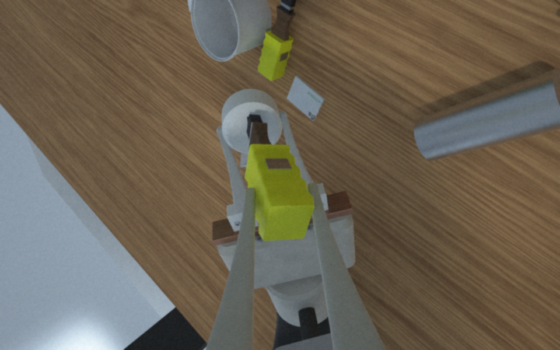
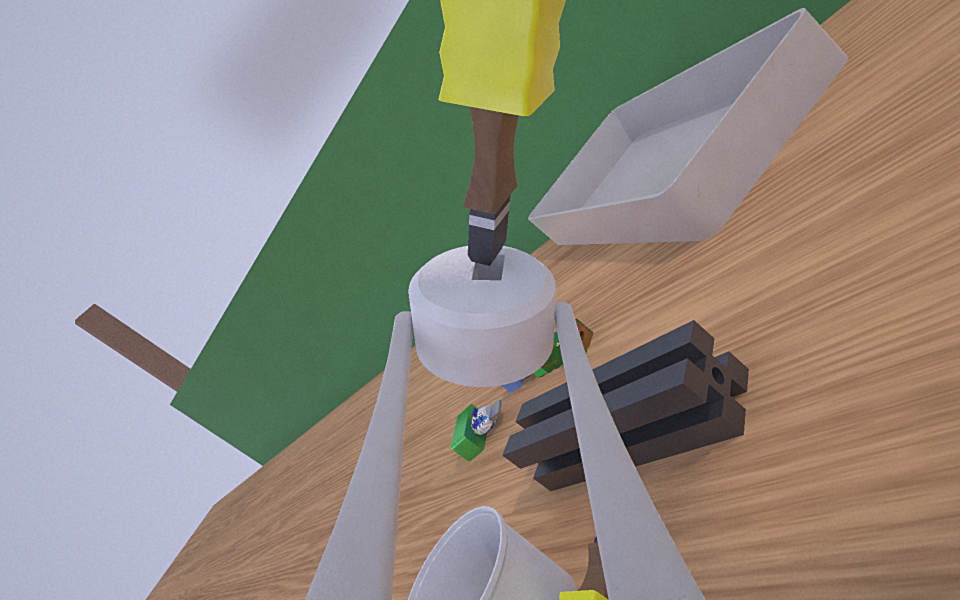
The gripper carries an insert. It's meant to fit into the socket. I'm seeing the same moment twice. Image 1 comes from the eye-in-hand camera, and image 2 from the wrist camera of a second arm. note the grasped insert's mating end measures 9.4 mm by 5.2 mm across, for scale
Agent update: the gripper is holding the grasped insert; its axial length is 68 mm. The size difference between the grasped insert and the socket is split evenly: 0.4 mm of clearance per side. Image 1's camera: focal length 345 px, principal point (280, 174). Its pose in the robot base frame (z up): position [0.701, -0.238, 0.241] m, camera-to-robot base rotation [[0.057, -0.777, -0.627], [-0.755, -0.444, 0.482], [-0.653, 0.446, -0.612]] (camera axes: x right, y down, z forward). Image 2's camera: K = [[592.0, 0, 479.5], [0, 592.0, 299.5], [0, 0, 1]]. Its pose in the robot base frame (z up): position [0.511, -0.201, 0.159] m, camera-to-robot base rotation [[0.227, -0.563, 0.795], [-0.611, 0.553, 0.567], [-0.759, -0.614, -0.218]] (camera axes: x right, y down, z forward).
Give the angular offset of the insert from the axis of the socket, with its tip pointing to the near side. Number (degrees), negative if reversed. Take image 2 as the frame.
-1.1
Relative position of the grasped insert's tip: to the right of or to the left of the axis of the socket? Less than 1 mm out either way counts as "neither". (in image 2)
neither
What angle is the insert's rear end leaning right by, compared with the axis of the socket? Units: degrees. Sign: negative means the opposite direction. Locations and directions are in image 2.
5.7
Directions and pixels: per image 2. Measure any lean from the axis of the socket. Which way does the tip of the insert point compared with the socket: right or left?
Left
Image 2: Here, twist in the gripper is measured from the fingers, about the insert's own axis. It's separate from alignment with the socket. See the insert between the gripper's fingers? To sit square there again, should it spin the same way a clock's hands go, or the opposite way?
It should spin the opposite way to a clock's hands, by 14.4°.
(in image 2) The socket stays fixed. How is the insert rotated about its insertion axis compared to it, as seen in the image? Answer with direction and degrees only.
clockwise 14.3 degrees
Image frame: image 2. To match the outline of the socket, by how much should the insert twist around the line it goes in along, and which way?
Anticlockwise, 14.3°.
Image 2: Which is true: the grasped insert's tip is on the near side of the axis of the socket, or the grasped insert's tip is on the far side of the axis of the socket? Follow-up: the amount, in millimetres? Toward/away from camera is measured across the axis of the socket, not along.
3 mm to the far side
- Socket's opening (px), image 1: (254, 125)
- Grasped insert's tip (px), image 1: (252, 121)
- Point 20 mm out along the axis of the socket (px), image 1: (257, 148)
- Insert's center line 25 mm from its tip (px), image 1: (262, 150)
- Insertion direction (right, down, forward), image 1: [-0.14, -0.63, 0.77]
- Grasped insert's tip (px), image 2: (486, 255)
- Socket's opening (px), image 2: (488, 266)
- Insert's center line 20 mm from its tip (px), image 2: (493, 166)
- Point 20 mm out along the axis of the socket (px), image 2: (485, 176)
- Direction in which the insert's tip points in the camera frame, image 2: [-0.06, 0.81, 0.58]
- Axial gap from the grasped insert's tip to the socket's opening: 1 mm
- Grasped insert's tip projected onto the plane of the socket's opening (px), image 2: (486, 259)
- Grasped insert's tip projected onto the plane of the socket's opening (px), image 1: (252, 120)
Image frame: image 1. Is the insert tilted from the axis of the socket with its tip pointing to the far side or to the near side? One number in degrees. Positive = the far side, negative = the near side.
-0.6
